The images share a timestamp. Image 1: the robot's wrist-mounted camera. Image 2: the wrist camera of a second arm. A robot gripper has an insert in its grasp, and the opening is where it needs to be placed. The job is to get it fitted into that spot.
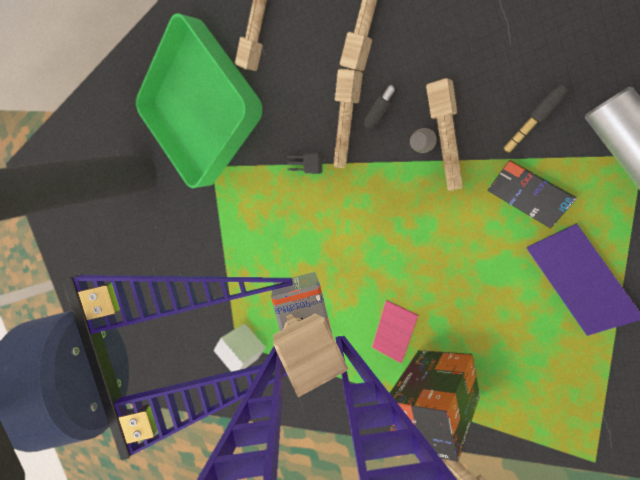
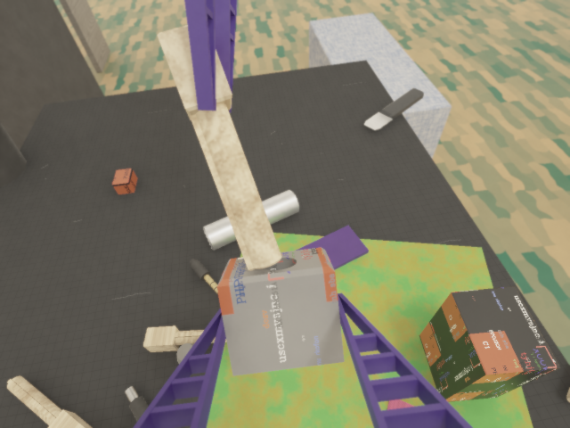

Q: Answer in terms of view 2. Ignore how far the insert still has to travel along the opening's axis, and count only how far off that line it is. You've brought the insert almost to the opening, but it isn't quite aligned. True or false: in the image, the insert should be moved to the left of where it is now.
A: False
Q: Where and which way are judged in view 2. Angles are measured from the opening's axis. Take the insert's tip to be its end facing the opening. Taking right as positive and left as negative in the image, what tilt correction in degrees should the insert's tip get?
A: -12°
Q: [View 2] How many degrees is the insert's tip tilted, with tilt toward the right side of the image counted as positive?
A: 12°
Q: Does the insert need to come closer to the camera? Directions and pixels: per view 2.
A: No.
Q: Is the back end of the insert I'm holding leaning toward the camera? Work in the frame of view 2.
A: No.
